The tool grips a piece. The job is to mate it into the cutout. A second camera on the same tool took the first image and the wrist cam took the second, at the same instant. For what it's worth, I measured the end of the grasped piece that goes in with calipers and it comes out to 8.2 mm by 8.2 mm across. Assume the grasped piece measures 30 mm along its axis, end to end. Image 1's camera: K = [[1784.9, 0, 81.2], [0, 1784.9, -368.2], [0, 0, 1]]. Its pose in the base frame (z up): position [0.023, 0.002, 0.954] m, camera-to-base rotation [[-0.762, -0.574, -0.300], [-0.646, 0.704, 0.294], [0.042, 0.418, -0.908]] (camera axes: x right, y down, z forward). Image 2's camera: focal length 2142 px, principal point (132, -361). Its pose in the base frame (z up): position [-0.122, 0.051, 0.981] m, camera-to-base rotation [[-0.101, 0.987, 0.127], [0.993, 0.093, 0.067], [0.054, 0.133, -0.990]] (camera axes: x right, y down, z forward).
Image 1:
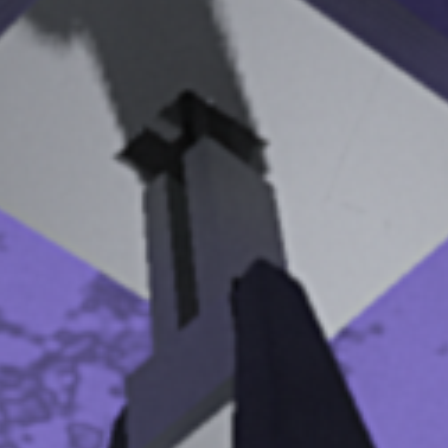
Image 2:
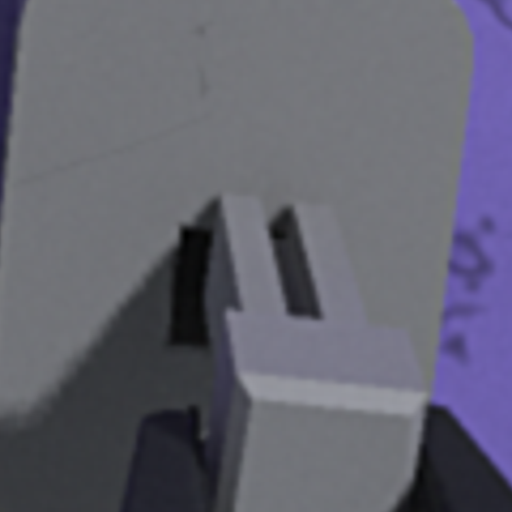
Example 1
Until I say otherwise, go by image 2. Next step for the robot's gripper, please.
Tilt the piece's rear end 2° to the near side, pivoting on its leading end. Turn it 2° counterclockwise, as seen from its rear end. Shift the piece 3.0 mm left and 2.7 mm to the far side. Then push it straight in.
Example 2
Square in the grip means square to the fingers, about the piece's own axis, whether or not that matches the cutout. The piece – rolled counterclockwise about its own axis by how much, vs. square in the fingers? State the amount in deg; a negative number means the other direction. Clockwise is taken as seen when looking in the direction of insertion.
-8
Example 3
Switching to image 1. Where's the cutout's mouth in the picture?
(191, 149)
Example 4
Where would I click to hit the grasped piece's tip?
(207, 185)
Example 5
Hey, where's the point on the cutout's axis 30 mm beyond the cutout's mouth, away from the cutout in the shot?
(232, 436)
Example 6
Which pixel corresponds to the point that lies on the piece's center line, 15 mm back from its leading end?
(222, 312)
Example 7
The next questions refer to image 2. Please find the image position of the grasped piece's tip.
(267, 250)
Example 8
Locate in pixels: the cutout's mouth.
(235, 293)
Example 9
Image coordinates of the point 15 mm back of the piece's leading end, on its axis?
(291, 354)
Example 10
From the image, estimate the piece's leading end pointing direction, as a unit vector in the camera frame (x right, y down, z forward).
[-0.04, -0.17, 0.98]
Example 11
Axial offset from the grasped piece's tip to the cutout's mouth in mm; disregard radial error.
0.3 mm
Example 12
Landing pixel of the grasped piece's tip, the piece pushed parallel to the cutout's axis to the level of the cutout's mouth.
(267, 248)
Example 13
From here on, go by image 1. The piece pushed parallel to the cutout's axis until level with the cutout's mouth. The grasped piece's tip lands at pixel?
(207, 183)
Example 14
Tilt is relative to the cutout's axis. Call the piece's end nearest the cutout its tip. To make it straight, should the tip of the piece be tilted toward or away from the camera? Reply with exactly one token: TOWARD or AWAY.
TOWARD
